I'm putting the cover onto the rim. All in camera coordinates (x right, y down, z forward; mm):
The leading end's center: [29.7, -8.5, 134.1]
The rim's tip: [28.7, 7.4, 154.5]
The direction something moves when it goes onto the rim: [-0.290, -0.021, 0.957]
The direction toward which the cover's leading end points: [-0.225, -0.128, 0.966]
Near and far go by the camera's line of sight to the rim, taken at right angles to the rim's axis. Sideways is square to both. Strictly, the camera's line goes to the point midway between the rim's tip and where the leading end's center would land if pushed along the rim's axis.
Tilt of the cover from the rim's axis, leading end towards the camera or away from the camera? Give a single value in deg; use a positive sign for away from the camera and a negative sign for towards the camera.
3.5

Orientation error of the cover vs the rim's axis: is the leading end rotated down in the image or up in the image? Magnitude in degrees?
up, 6.3°

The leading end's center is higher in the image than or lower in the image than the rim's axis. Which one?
higher

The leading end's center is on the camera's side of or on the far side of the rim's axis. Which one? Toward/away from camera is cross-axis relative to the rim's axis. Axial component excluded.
camera's side
